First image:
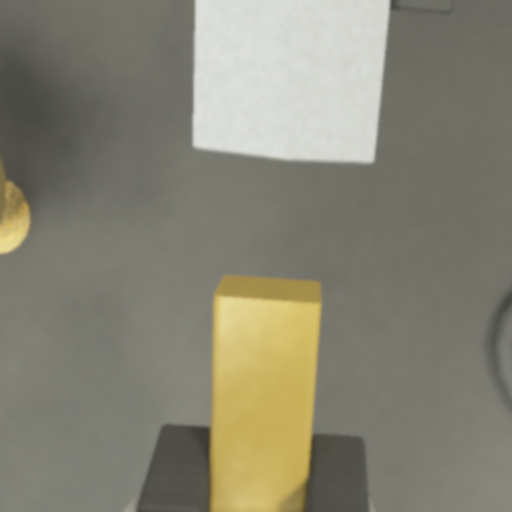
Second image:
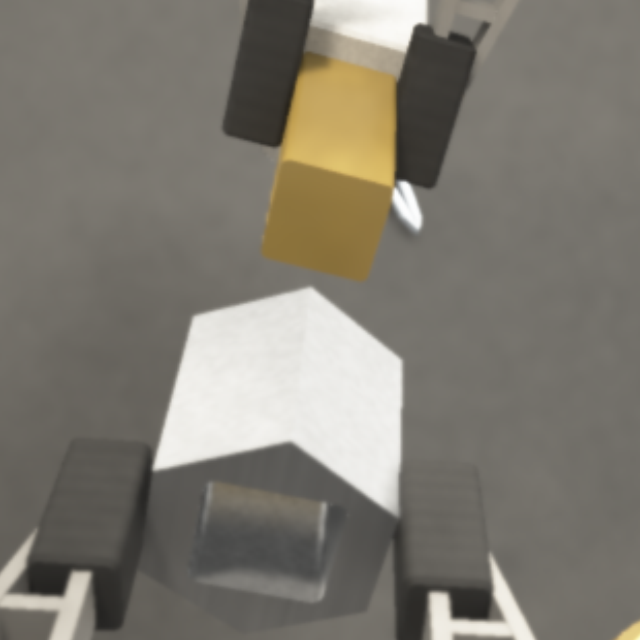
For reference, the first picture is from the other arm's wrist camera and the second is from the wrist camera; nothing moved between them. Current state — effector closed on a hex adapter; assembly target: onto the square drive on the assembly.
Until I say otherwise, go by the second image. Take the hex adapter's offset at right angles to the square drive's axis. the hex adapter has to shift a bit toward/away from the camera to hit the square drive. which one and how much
toward, 11 mm
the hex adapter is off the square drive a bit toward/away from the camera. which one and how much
away, 11 mm
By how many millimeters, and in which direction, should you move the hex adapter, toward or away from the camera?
11 mm toward the camera
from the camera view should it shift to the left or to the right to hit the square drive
to the right
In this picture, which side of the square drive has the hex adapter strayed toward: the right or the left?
It has strayed toward the left.
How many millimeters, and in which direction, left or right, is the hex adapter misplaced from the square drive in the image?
2 mm, left
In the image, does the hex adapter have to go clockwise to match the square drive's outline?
Yes.
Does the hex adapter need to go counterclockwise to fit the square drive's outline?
No
